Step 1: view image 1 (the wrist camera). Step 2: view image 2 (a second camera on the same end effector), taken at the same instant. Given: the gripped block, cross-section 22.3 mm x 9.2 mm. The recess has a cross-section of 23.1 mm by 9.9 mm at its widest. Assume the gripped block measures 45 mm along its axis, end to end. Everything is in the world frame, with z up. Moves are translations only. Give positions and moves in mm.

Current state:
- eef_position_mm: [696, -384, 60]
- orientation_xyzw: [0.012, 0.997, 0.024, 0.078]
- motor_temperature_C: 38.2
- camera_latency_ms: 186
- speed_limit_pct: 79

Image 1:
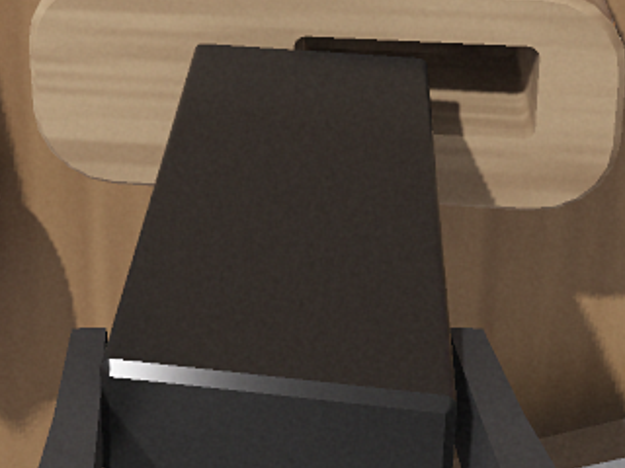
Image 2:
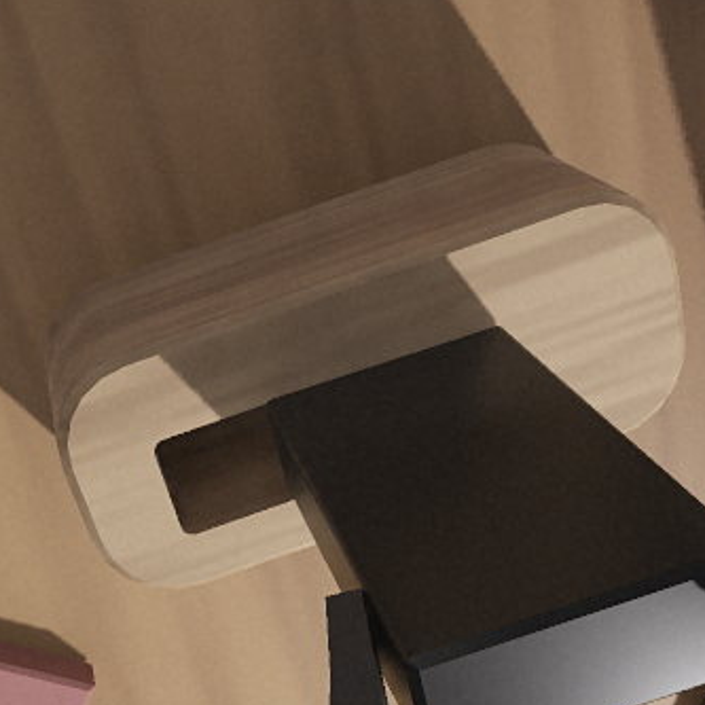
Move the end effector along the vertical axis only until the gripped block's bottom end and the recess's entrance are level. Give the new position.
[696, -384, 60]
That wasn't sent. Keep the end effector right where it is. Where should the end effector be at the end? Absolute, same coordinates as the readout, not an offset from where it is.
[696, -384, 60]
